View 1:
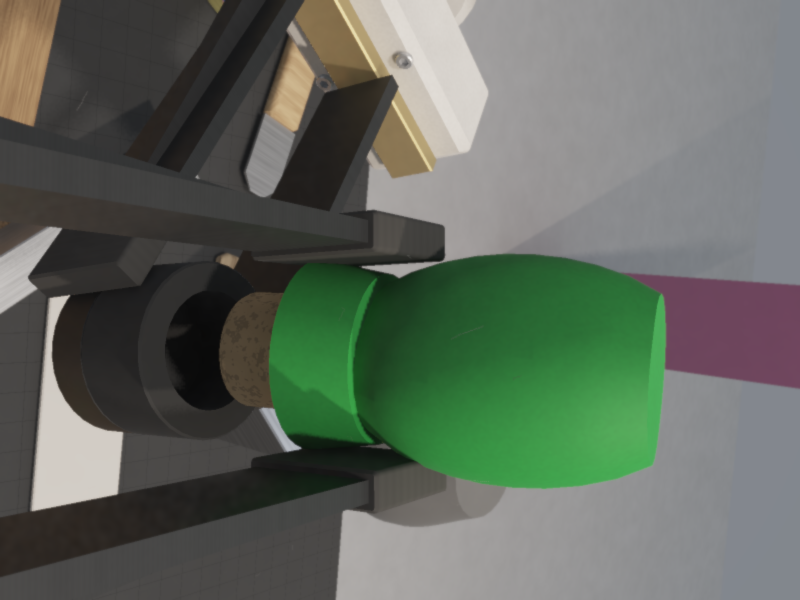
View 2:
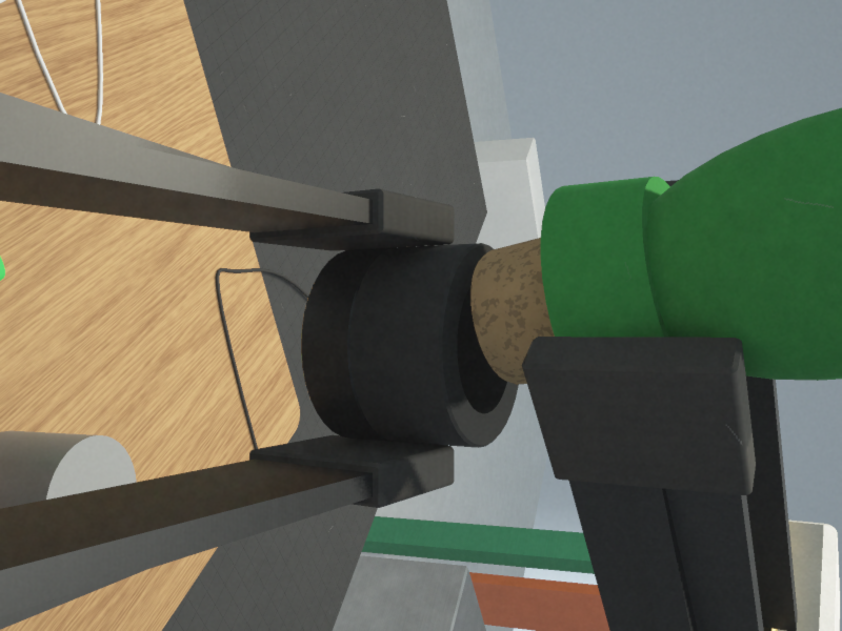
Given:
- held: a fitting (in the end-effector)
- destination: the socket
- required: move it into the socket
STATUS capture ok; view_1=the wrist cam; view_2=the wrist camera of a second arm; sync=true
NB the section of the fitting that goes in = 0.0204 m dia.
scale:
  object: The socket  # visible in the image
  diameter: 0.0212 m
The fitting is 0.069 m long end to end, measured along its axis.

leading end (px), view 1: (251, 348)
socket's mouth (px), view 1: (212, 350)
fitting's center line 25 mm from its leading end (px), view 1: (378, 358)
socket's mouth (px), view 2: (486, 345)
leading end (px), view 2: (503, 317)
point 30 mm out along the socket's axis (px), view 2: (687, 347)
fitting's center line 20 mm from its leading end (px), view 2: (633, 290)
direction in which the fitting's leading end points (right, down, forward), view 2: [-0.83, 0.18, 0.52]
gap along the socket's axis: 4 mm
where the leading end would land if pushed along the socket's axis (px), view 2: (477, 318)
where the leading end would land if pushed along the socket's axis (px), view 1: (234, 348)

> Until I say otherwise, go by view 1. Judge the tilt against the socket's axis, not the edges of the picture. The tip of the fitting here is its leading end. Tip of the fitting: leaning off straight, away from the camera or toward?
Toward

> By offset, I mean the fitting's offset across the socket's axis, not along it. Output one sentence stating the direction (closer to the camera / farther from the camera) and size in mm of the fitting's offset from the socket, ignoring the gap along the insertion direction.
The fitting is 5 mm farther from the camera.

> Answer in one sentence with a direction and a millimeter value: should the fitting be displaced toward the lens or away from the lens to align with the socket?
It should be displaced 5 mm toward the lens.

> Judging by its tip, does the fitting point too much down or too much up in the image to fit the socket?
up

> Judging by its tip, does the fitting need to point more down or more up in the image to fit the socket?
down
